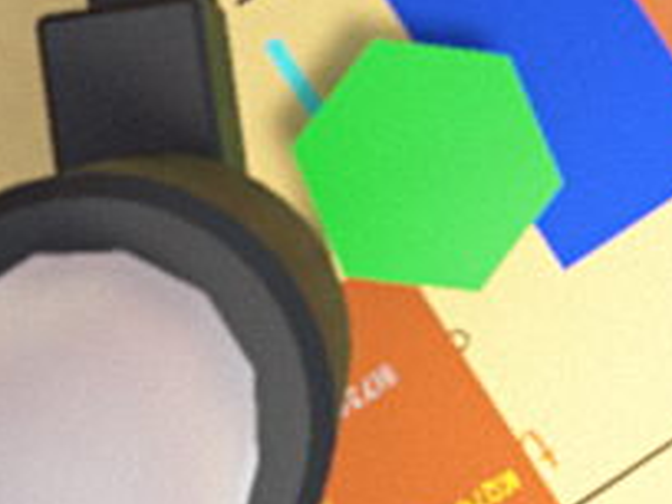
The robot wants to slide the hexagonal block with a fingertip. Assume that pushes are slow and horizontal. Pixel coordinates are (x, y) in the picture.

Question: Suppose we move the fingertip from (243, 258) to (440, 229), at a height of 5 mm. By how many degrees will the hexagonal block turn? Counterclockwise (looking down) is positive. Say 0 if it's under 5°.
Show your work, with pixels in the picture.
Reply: In the picture, it goes mostly right.
The center of mass is at (426, 163).
The push's line passes below the center of mass.
Pushing right, below the center of mass, turns it counterclockwise.
Answer: 29
